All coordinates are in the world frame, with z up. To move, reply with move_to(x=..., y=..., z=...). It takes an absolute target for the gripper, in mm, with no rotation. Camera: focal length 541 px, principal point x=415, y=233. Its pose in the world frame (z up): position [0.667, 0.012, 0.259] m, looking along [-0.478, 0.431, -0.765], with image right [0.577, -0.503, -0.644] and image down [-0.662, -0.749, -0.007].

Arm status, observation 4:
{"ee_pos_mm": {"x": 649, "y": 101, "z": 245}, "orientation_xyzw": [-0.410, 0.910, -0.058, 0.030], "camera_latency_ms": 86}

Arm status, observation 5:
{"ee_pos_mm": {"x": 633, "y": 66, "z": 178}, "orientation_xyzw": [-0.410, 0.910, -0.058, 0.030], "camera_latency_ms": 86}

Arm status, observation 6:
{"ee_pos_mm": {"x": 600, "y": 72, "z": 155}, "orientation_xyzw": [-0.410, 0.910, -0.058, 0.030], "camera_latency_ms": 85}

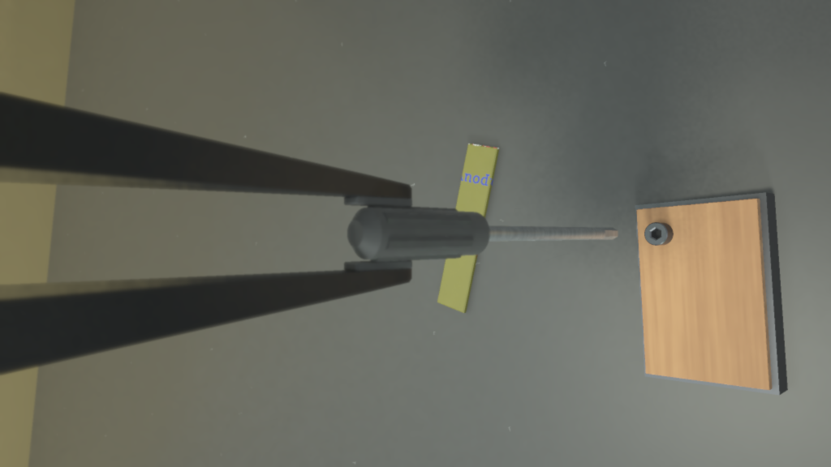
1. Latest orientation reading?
[-0.410, 0.910, -0.058, 0.030]
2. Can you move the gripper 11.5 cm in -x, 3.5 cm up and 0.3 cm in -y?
move_to(x=485, y=69, z=190)
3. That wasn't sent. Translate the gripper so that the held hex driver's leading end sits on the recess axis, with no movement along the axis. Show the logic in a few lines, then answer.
Now at {"x": 600, "y": 72, "z": 155}
Move by {"x": -3, "y": 2, "z": 0}
x: 600 - 3 = 597
y: 72 + 2 = 74
z: 155 + 0 = 155
So: move_to(x=597, y=74, z=155)
